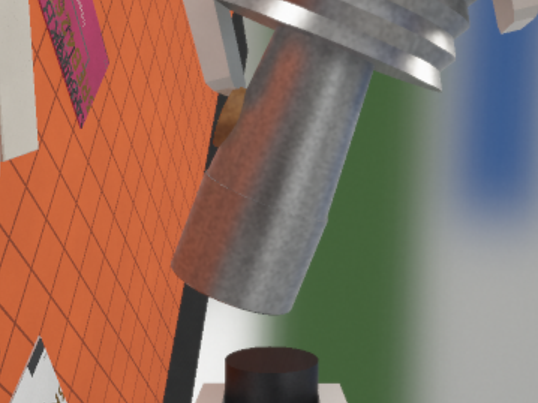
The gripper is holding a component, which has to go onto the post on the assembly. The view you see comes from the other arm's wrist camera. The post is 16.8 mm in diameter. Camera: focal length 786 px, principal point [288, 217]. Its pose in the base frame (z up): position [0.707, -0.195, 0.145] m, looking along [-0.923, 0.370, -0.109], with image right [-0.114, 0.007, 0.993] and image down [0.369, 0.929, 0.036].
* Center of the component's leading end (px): [231, 286]
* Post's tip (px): [271, 359]
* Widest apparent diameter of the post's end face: 94 px
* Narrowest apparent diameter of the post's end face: 27 px
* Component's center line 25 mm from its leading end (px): [283, 153]
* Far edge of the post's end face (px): [270, 346]
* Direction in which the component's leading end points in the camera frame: [-0.37, 0.91, 0.17]
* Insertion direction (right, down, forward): [-0.01, 0.99, 0.11]
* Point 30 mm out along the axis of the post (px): [273, 192]
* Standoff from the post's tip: 13.7 mm
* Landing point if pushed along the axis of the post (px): [230, 362]
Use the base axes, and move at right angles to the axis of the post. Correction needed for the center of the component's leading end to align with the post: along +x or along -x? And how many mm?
3.2 mm -x
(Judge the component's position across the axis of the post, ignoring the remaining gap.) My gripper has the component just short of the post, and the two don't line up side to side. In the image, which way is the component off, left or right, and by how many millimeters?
Left, 7.3 mm
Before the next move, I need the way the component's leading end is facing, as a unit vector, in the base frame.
[0.22, 0.91, -0.35]
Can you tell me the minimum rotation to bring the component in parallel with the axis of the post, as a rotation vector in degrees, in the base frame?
[20, -6, -2]
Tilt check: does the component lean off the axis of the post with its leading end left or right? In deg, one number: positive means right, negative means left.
-21
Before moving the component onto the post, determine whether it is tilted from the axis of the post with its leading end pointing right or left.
Left
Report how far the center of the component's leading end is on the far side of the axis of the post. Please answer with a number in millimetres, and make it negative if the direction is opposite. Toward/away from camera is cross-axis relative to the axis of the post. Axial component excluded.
-2.2
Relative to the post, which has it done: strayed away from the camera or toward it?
toward
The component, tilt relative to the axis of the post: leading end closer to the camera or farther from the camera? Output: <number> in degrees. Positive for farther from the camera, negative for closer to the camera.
5
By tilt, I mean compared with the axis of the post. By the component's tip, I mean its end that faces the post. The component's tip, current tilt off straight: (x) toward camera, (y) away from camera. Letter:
y
